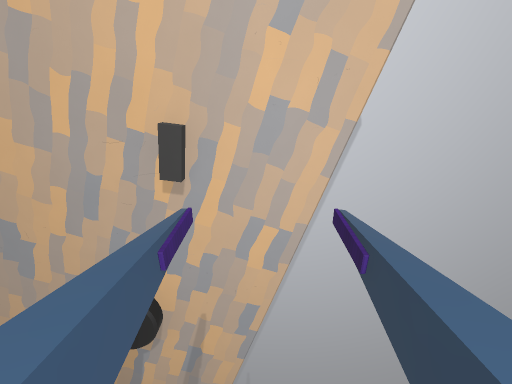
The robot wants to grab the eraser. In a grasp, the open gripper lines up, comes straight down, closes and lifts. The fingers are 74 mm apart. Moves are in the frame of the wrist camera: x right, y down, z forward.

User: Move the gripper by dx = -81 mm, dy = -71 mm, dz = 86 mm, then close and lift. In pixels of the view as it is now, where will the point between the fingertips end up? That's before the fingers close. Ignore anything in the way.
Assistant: (168, 125)

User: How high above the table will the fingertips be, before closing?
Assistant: 4 mm

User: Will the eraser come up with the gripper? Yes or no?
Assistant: Yes
